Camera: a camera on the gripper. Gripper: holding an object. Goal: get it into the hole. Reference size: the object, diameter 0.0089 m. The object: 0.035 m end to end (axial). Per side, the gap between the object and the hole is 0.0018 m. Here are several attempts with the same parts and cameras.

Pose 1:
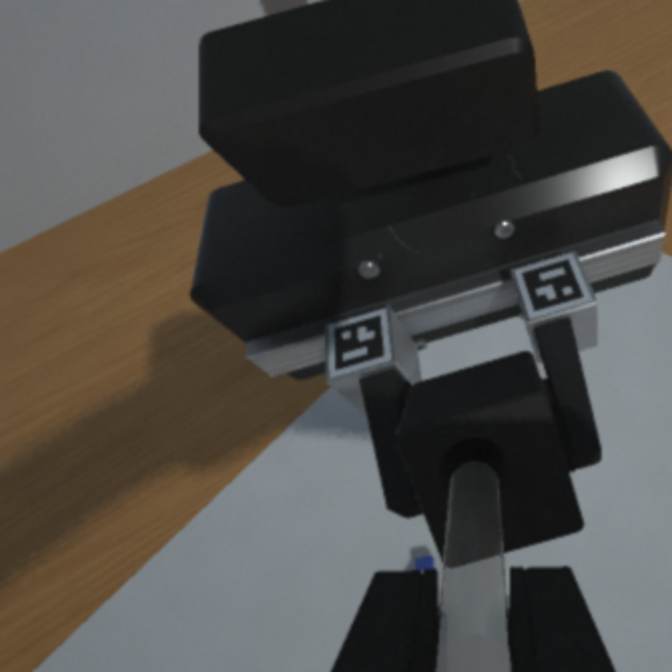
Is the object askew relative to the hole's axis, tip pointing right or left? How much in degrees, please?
0 deg

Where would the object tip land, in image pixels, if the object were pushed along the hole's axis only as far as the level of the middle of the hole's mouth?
[474, 468]

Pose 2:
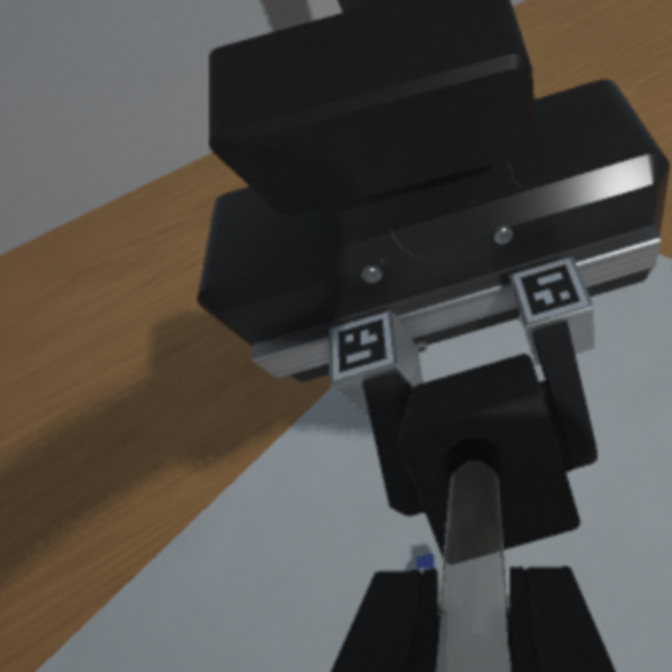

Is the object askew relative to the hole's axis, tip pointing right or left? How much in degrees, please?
0 deg

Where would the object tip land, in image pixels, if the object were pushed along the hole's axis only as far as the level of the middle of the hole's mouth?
[474, 460]

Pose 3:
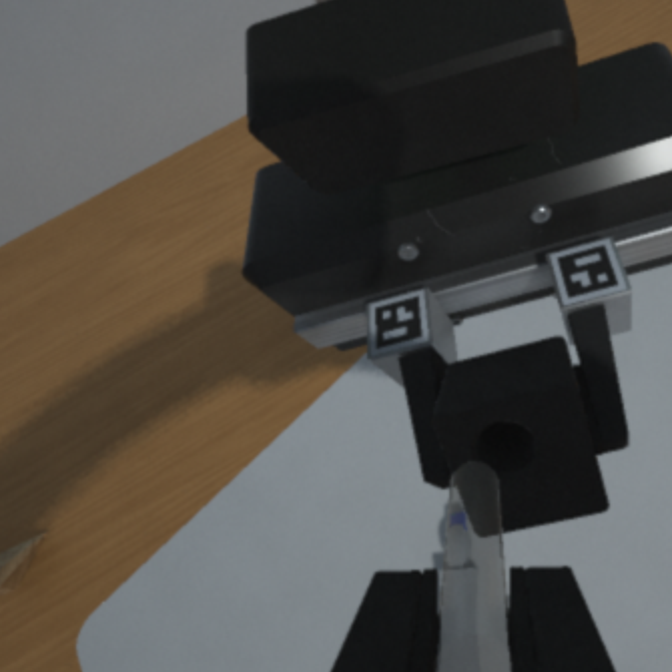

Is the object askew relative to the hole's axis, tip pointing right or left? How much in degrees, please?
left, 4 deg

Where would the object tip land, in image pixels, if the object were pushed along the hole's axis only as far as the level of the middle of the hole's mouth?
[478, 449]

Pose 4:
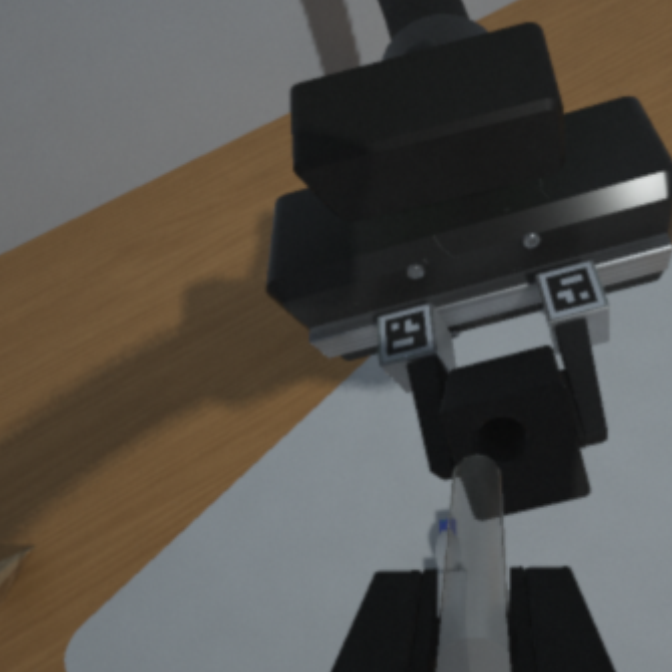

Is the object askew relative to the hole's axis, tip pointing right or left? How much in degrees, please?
left, 2 deg

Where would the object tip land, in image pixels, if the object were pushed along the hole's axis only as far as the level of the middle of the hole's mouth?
[481, 410]

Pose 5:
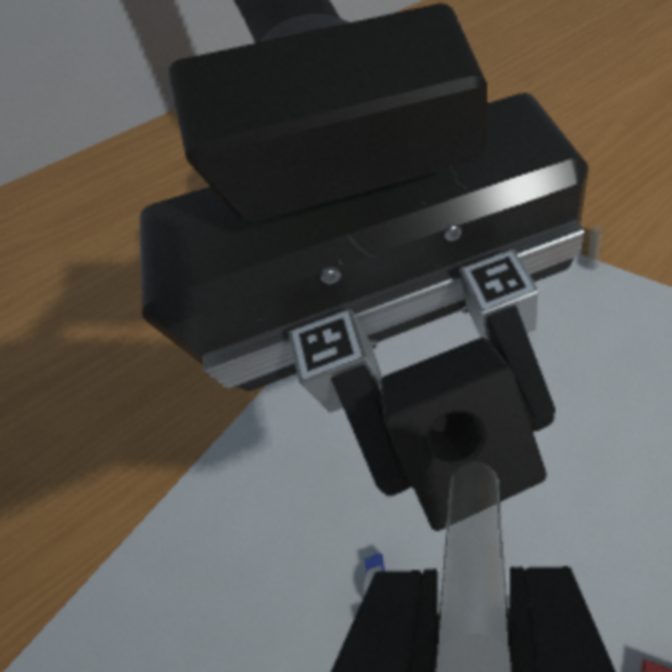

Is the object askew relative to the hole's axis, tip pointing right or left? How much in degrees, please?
right, 13 deg

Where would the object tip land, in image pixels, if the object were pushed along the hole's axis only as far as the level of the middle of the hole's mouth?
[454, 431]

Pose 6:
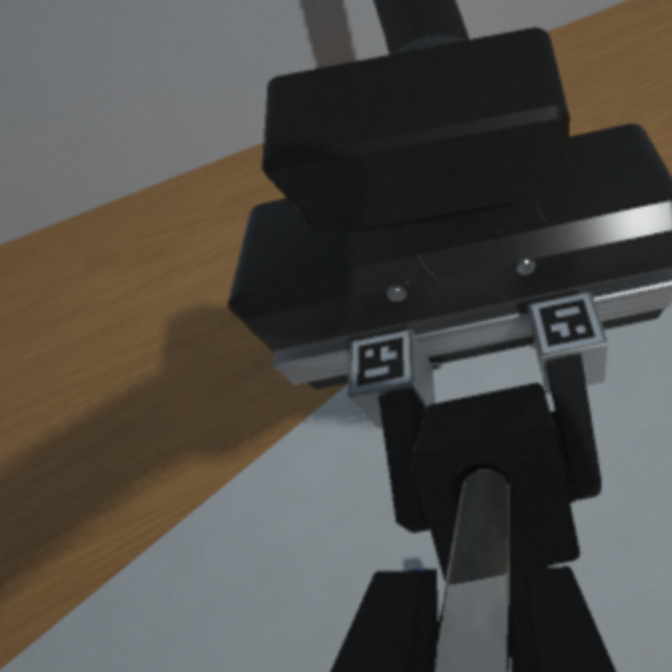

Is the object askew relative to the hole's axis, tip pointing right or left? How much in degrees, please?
right, 2 deg

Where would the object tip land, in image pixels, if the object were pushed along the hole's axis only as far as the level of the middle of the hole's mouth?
[486, 464]

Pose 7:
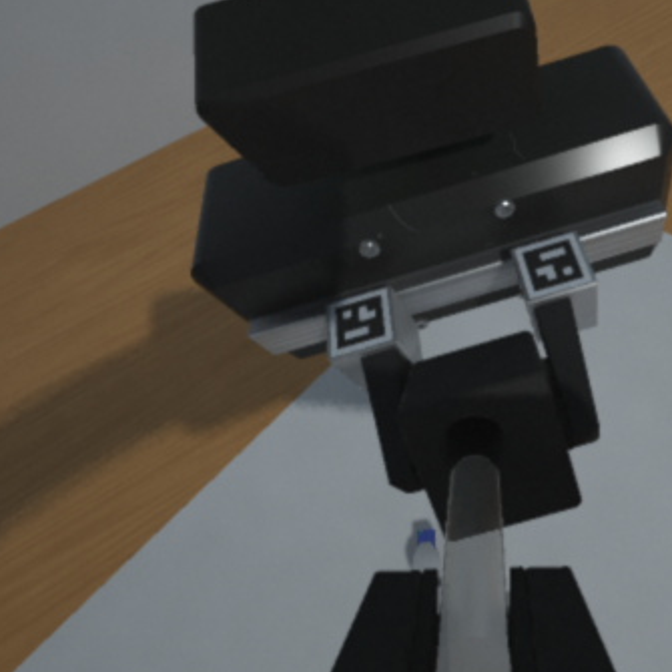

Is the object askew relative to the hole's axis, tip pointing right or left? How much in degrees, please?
0 deg

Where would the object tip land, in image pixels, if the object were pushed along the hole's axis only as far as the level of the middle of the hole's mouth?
[475, 453]

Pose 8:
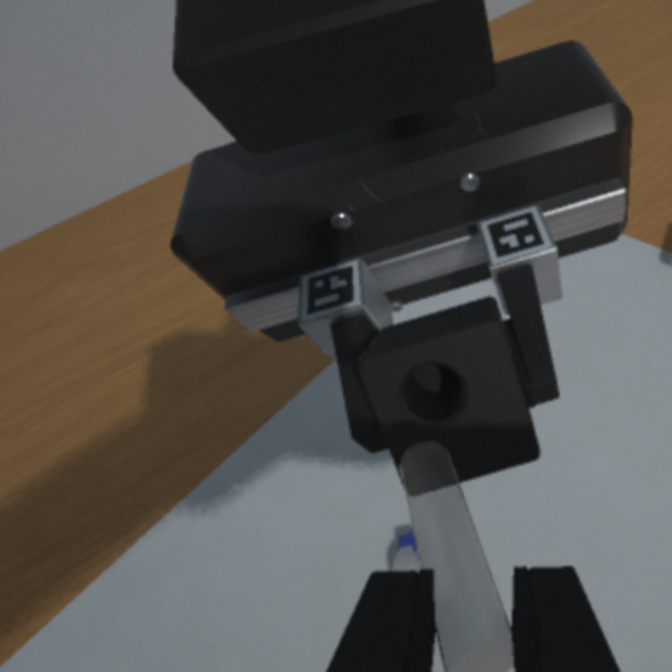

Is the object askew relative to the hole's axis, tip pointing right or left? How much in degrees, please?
left, 19 deg

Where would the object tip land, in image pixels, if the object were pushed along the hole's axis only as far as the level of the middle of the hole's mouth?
[430, 425]
